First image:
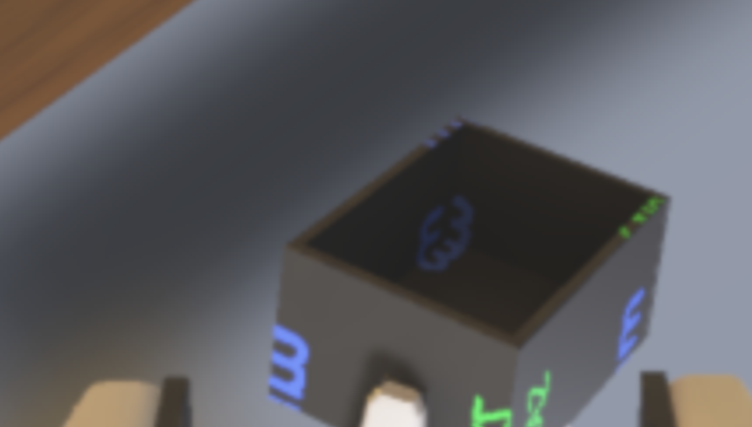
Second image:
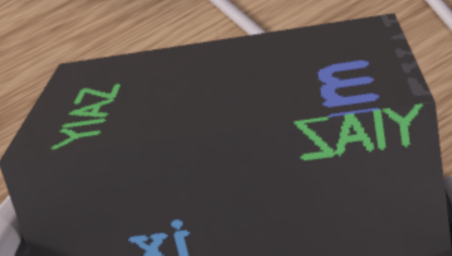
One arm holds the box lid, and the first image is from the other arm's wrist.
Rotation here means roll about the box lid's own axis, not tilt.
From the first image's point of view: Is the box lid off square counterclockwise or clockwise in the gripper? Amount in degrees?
Clockwise, 9°

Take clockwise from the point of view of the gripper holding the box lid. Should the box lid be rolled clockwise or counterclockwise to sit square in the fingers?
Clockwise

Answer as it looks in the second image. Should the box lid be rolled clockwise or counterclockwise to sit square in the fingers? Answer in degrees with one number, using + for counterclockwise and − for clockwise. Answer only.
-9

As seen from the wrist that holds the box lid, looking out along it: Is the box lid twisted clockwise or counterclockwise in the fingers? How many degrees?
Counterclockwise, 9°
